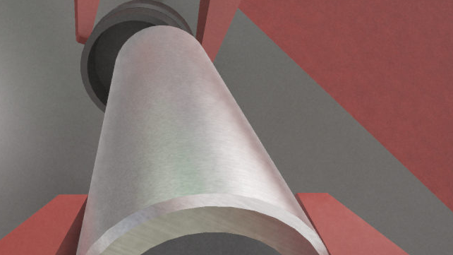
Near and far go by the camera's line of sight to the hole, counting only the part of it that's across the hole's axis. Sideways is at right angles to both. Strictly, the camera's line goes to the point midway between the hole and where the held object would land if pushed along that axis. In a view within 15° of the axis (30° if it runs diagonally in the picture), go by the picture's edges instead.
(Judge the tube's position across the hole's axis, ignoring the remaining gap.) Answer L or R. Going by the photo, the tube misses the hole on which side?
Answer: R
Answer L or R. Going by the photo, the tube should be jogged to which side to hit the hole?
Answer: L
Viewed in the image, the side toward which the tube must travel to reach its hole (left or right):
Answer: Left
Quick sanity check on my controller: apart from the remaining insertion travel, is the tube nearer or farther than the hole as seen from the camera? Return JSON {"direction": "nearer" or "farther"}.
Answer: {"direction": "nearer"}
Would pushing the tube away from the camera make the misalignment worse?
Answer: No
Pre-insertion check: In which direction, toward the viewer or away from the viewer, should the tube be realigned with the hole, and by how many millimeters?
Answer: Away from the viewer, 3.7 mm
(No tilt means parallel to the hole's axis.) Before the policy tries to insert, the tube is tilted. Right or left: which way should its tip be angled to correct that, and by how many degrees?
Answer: Right, 6 degrees
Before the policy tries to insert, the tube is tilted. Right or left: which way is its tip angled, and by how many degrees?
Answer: Left, 6 degrees
